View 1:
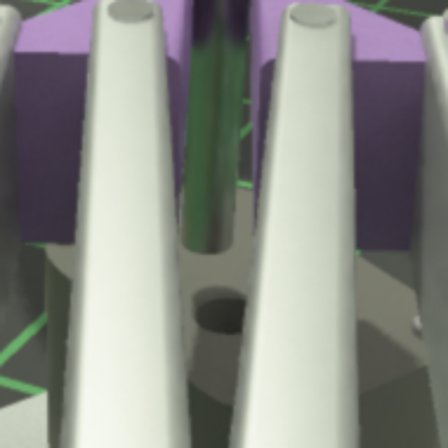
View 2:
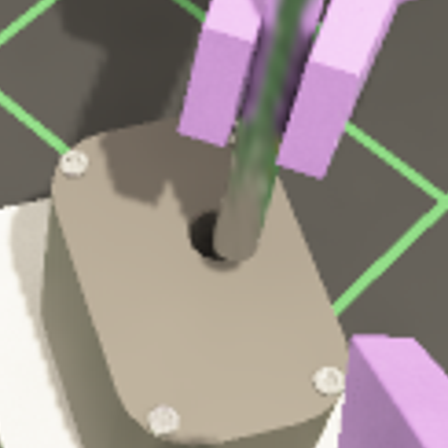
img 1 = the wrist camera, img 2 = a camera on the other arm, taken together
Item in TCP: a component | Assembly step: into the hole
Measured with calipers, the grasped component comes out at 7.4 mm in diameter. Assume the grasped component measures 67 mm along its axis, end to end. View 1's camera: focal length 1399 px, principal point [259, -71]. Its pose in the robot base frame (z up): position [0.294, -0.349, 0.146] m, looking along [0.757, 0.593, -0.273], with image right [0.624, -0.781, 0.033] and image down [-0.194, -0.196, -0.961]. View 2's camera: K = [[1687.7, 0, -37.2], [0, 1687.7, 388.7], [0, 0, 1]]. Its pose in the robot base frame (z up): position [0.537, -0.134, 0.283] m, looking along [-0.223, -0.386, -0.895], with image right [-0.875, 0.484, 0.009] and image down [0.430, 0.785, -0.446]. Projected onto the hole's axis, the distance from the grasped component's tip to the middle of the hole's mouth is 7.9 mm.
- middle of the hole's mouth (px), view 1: [229, 312]
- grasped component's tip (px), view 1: [206, 240]
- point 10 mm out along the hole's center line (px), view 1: [231, 247]
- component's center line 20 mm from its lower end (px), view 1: [214, 110]
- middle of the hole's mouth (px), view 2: [218, 234]
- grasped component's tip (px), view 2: [235, 242]
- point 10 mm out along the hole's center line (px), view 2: [227, 201]
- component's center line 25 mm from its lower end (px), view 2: [259, 145]
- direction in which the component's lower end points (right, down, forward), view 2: [0.00, 0.50, 0.86]
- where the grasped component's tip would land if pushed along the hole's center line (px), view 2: [228, 267]
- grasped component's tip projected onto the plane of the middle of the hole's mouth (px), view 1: [205, 290]
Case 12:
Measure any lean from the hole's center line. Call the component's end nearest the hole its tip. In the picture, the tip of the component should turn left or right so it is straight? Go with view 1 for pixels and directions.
right
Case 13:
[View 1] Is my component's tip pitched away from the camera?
Yes.
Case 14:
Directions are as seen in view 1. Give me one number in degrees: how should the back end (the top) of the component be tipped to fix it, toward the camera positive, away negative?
-3.3°
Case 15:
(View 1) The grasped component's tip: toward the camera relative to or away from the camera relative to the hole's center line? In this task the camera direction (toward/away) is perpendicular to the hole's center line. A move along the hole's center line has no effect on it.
away
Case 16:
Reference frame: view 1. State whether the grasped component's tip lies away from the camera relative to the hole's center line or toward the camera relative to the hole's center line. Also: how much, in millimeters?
5.6 mm away
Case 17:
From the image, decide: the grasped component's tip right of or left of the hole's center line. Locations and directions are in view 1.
left
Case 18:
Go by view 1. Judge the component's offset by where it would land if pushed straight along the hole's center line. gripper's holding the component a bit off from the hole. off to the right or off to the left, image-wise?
to the left
